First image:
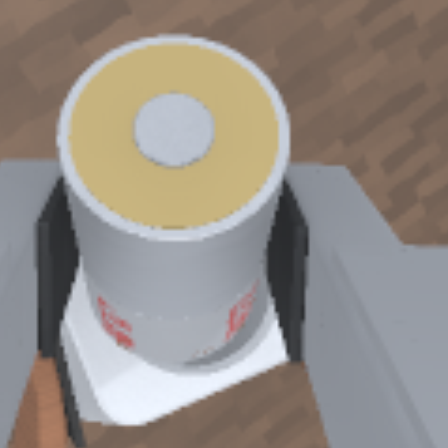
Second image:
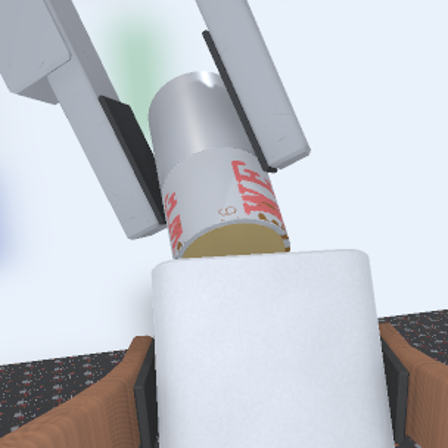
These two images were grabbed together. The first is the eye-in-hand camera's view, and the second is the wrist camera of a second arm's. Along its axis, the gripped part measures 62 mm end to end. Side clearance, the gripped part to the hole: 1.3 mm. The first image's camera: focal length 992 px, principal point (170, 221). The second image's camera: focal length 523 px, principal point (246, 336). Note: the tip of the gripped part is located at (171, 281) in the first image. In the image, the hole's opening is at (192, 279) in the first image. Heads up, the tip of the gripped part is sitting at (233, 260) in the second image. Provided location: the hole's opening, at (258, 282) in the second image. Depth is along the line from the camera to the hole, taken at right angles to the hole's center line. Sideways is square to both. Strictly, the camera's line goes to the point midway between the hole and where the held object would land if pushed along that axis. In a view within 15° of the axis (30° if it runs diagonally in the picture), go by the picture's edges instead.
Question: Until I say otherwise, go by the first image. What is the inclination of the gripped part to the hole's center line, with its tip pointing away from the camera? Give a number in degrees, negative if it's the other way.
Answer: 6
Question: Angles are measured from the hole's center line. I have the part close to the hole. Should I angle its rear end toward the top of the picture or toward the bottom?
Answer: Bottom
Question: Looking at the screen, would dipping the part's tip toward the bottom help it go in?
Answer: No
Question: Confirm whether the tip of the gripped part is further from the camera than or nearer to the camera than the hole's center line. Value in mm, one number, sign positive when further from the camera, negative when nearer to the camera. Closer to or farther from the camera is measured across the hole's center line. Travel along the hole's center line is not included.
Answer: -6.2
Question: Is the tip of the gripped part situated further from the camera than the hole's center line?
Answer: no
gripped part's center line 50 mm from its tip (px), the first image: (173, 167)
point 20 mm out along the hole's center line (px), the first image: (219, 266)
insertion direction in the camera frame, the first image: [-0.24, 0.17, 0.96]
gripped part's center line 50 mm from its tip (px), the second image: (203, 139)
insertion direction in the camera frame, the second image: [0.08, 0.98, -0.20]
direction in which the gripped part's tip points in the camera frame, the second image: [0.21, 0.86, -0.47]
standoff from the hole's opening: 7.1 mm
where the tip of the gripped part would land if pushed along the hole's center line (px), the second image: (235, 284)
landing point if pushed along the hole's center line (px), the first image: (163, 285)
